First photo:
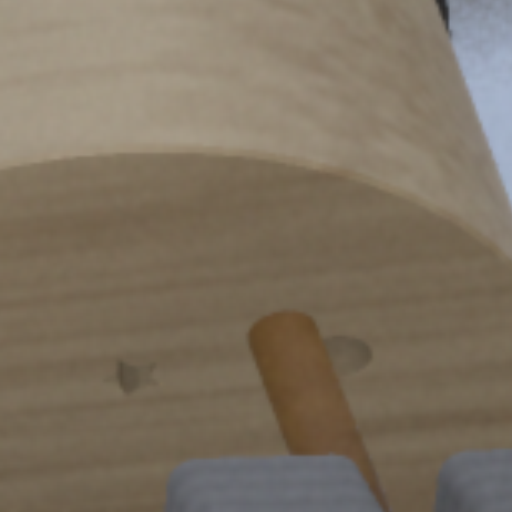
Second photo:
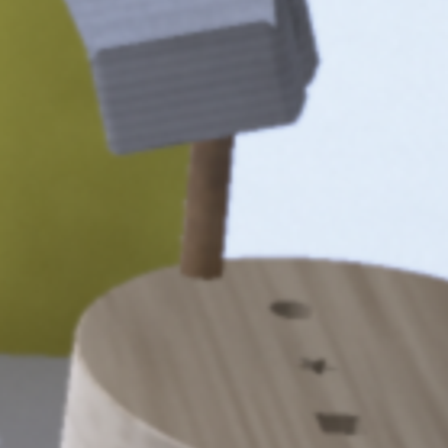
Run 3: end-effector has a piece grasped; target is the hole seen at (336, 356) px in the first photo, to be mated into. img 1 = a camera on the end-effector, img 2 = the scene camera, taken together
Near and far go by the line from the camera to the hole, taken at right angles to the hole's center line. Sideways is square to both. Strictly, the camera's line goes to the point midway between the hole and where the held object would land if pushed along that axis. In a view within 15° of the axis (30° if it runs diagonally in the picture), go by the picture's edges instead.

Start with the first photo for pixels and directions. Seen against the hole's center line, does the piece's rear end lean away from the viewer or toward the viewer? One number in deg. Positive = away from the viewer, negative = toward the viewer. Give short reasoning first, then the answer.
Tip at (281,333)
10 mm back along its center line: (339,483)
If it were straight, that would be at (319,487)
The difference has a component of 1.1 px toward the viewer
At about 10.05 px/mm, that's 1.1 / 10.05 = 0.1 mm
Its rear end leans asin(0.1 / 10) = 1° that way, so its tip points away from the viewer
=> -1
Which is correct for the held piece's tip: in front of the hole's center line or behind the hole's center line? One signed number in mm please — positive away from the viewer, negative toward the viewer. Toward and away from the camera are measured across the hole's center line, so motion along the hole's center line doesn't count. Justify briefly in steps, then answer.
The first photo: tip at (281,333), hole at (336,356)
The second photo: tip at (201,273), hole at (292,310)
Let g be the gap along the axis, d the offset away from the first photo's camera, and s the offset to the right in the first photo
s ≈ -2.8 mm
In the first photo it looks -1.7 mm out along the axis: 0.84 g + 0.55 d + 0.01 s = -1.7
In the second photo it looks -9.1 mm across the axis (right is positive): 0.96 d - 0.29 s = -9.1
Solving: g = 4.8 mm, d = -10.3 mm
=> -10.3
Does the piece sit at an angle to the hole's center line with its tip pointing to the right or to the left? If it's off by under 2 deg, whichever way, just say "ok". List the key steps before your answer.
Tip at (281,333)
10 mm back along its center line: (339,483)
If it were straight, that would be at (319,487)
The difference has a component of 21.0 px to the right
At about 18.6 px/mm, that's 21.0 / 18.6 = 1.1 mm
Its rear end leans asin(1.1 / 10) = 6° that way, so its tip points to the left
=> Left
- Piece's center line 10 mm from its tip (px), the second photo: (210,173)
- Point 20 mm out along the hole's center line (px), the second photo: (319,119)
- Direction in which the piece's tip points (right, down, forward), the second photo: [-0.07, 0.98, 0.19]
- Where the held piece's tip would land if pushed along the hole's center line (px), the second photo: (195,318)
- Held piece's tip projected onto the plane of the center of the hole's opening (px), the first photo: (265,266)
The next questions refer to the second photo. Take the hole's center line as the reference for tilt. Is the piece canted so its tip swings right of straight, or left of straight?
Right
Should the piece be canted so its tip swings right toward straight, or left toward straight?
Left
